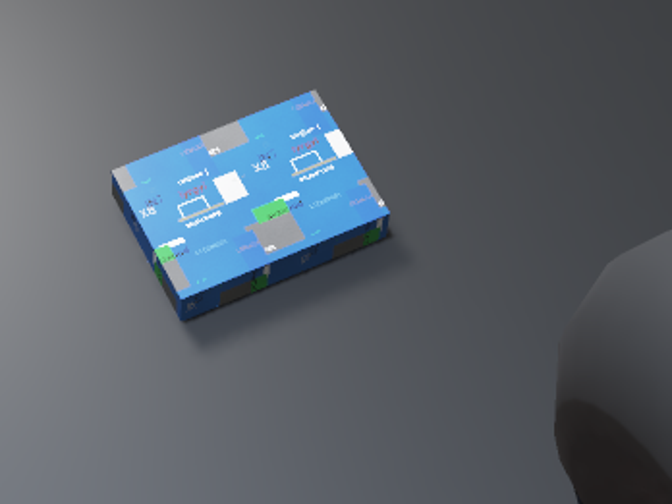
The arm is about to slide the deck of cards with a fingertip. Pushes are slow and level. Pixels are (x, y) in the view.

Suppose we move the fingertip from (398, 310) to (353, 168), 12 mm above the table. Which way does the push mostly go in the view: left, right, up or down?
up

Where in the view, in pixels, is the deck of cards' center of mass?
(249, 203)

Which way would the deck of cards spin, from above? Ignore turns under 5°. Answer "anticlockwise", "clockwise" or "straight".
anticlockwise
